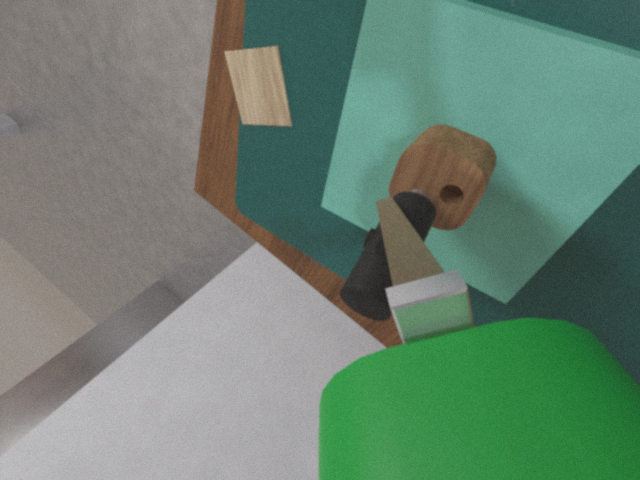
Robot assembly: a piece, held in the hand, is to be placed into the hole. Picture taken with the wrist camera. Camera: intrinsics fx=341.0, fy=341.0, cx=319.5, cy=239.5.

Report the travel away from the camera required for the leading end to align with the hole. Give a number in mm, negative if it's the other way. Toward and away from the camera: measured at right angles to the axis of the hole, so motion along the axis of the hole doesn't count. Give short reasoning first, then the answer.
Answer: Leading end at [419, 196], hole at [451, 195]
Gap along the axis ≈ 1.4 mm
Pushed straight in, it lands at [420, 195]
Its miss has a component of 15.2 px away from the camera
Scale that way ≈ 1.9 px/mm
Offset = 15.2 / 1.9 = 8.0 mm
=> -8.0

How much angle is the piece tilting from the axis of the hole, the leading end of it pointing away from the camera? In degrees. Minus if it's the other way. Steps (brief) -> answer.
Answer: Leading end at [419, 196]
50 mm back along its center line: [378, 277]
If it were straight, that would be at [377, 254]
The difference has a component of 22.1 px away from the camera
At about 1.78 px/mm, that's 22.1 / 1.78 = 12.4 mm
Its tail end leans asin(12.4 / 50) = 14° that way, so its leading end points towards the camera
=> -14
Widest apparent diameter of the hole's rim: 24 px
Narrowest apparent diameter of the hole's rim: 21 px
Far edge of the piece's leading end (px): [415, 202]
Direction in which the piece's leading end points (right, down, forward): [0.48, -0.73, 0.49]
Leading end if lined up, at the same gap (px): [450, 196]
